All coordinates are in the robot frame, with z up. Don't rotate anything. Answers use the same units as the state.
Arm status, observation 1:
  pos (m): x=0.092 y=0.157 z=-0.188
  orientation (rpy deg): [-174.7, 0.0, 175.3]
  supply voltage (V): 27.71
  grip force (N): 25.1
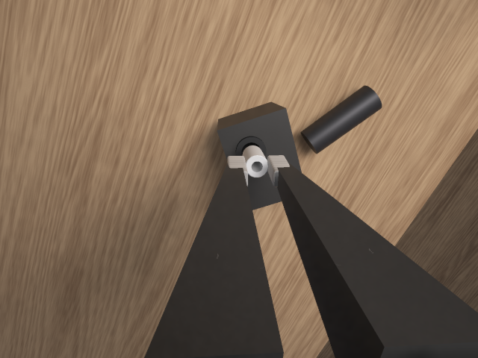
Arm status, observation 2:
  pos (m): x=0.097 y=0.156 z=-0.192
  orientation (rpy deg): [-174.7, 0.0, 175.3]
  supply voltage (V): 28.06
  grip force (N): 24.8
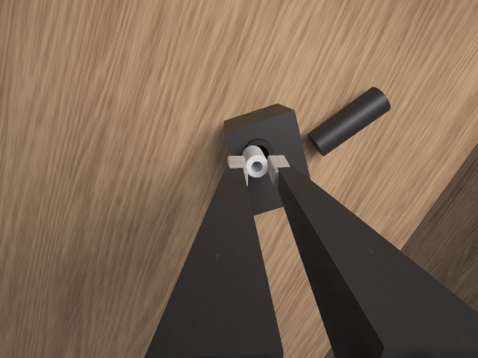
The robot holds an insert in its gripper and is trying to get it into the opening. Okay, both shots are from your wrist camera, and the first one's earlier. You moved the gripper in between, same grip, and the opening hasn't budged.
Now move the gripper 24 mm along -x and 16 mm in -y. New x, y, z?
x=0.073 y=0.140 z=-0.192
